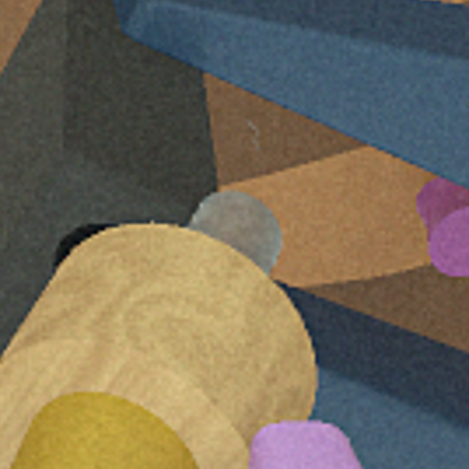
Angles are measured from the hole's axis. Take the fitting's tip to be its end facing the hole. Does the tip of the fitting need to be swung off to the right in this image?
No.
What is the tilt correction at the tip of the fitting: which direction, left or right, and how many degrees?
Left, 20.9°
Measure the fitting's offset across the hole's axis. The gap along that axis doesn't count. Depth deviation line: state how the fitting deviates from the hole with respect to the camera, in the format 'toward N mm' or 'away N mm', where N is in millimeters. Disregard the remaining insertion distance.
toward 7 mm
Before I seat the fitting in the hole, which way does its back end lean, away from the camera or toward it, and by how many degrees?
Away from the camera, by 2.2 degrees.
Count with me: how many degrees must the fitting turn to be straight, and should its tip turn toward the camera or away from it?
2.2 degrees, away from the camera.
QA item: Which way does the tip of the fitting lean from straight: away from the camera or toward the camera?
The tip leans 2.2° toward the camera.
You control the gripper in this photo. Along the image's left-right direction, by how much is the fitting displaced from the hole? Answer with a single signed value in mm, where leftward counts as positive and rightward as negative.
-12 mm
